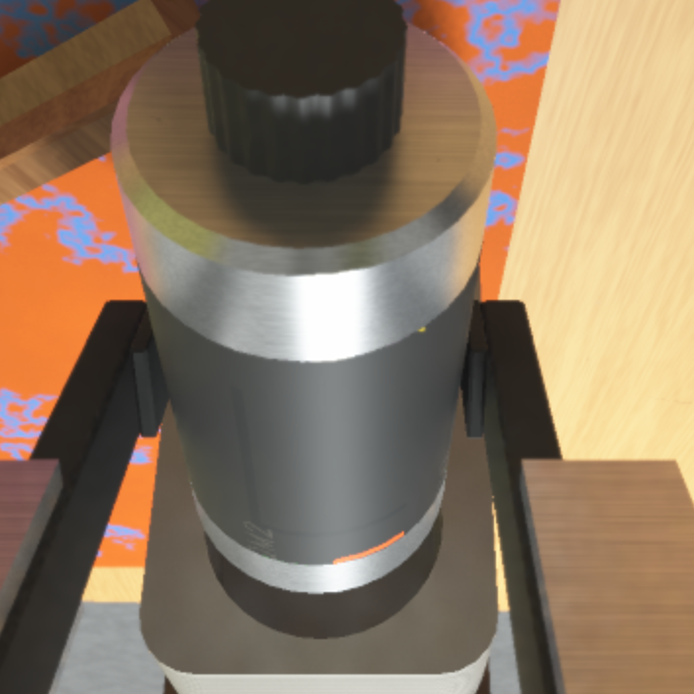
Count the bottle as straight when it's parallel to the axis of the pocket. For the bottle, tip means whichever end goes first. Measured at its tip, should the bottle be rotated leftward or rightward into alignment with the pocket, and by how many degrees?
Rightward, 2°
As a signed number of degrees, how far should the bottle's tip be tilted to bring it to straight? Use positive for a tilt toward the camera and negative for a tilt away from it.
-4°
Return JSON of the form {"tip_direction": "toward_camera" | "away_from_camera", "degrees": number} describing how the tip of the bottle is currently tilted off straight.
{"tip_direction": "toward_camera", "degrees": 4}
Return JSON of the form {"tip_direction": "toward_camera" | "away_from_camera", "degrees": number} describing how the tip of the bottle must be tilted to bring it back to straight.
{"tip_direction": "away_from_camera", "degrees": 4}
